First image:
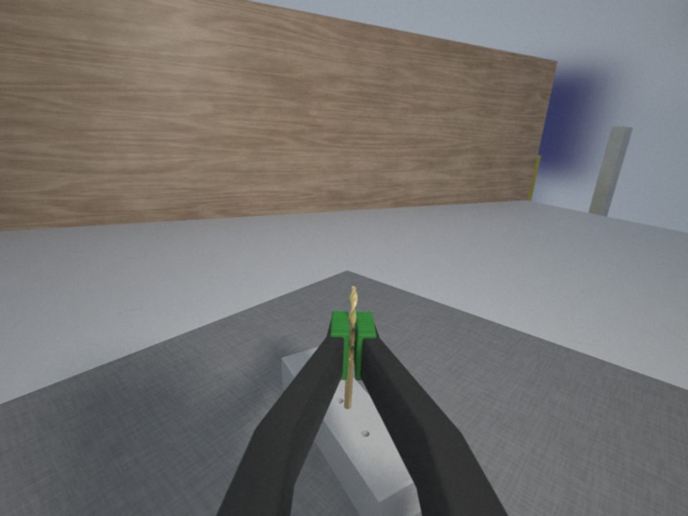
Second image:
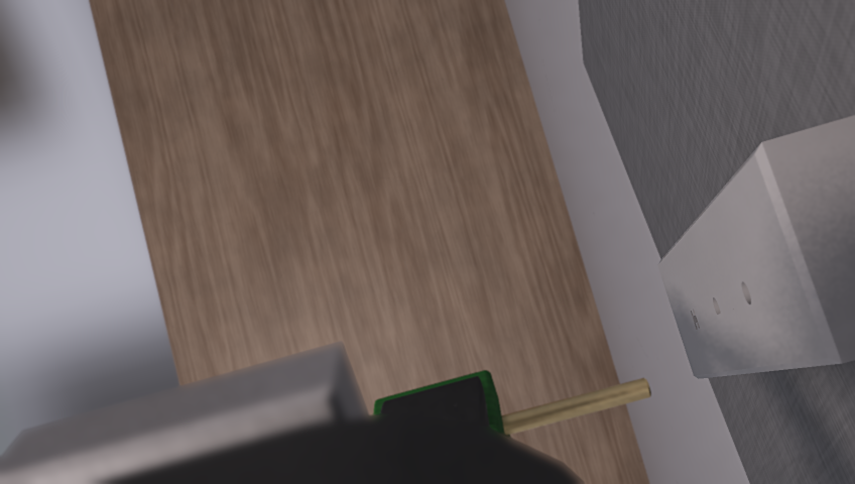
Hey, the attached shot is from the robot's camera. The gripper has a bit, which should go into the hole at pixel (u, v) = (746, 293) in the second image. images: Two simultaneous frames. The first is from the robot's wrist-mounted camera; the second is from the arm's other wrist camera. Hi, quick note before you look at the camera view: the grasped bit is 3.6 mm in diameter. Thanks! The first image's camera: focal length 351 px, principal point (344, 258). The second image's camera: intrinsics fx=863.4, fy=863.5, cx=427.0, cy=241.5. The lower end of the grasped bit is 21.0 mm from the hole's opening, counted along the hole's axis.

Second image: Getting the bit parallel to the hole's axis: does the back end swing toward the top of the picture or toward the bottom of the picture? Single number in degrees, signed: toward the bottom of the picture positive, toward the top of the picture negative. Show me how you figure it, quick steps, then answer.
Leading end at (648, 387)
20 mm back along its center line: (539, 416)
If it were straight, that would be at (539, 416)
The difference has a component of 0.4 px toward the top of the picture
At about 5.75 px/mm, that's 0.4 / 5.75 = 0.1 mm
Its back end leans asin(0.1 / 20) = 0° that way
Final answer: 0
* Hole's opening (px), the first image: (365, 433)
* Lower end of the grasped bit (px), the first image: (347, 407)
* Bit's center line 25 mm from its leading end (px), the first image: (349, 362)
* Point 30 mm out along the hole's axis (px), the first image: (369, 385)
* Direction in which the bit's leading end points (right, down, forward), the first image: [-0.04, 0.95, 0.32]
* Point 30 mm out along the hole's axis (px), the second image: (581, 338)
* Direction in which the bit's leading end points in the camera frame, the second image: [0.96, -0.27, -0.09]
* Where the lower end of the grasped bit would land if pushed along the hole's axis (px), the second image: (766, 355)
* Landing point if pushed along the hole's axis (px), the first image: (345, 441)
